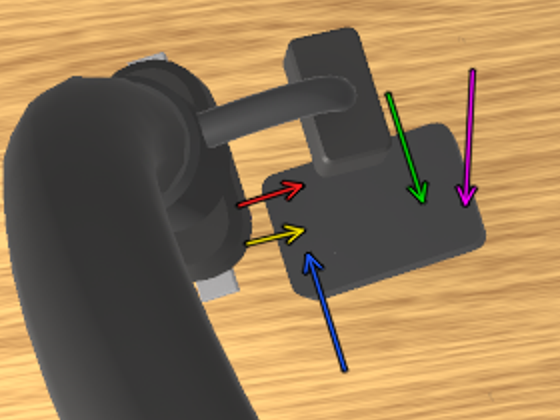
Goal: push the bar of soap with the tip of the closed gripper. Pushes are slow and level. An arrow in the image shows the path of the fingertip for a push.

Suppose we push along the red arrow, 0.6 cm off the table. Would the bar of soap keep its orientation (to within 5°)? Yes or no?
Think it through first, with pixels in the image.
The push goes from [238, 205] to [300, 185].
In the image, it goes mostly right.
The center of mass is at [375, 212].
The push's line passes above the center of mass.
Pushing right, above the center of mass, turns it clockwise.
Answer: No
